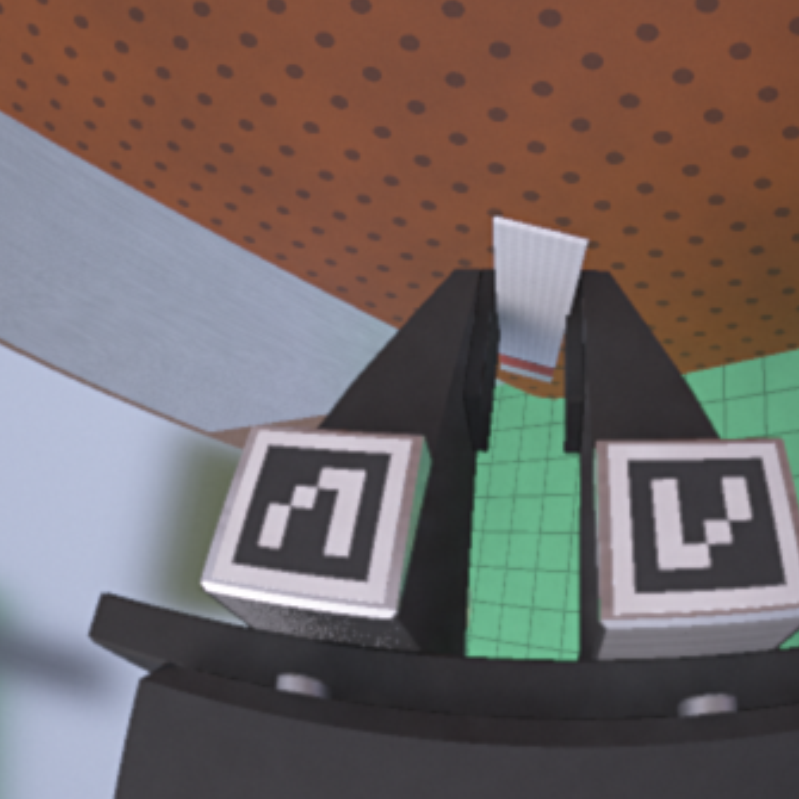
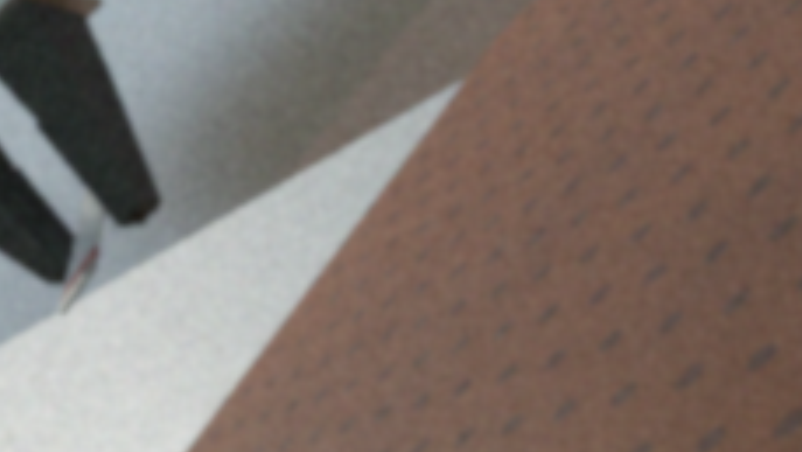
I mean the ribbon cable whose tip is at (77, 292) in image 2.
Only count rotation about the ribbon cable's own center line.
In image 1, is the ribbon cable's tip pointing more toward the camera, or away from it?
away

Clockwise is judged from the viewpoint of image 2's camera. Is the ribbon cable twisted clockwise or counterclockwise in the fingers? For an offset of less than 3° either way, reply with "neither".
counterclockwise

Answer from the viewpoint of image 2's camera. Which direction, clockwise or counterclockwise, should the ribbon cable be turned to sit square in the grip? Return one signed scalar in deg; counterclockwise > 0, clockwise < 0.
-13.5
